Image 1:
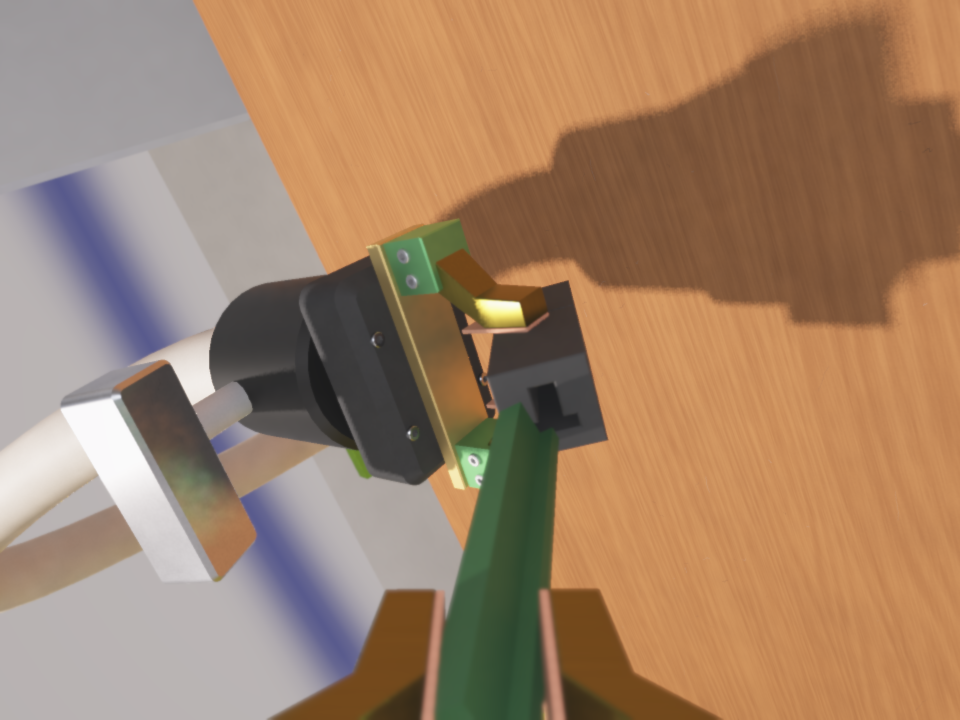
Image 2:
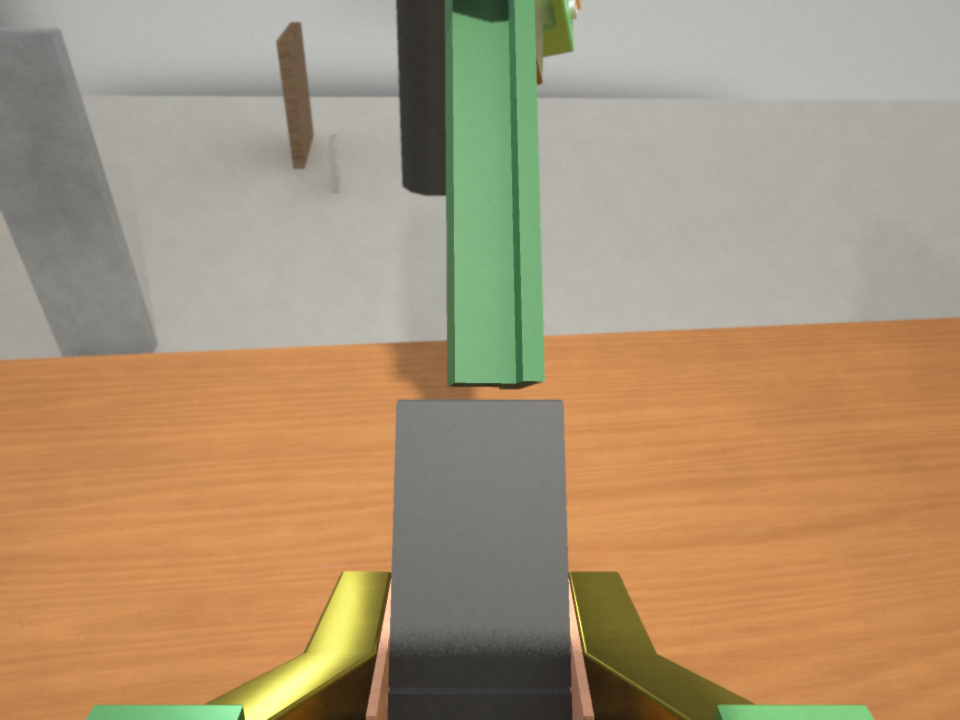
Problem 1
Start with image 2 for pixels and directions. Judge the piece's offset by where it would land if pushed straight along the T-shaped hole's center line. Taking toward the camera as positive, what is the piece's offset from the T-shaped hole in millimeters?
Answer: 6.9 mm

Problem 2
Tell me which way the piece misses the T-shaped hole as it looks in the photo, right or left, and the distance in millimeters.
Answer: Right, 1.9 millimeters

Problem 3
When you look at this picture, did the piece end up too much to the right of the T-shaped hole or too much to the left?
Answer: right

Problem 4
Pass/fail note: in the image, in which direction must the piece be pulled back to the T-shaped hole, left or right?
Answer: Left

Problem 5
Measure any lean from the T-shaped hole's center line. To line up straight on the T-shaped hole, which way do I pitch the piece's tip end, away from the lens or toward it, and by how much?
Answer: Toward the lens, 4.1°
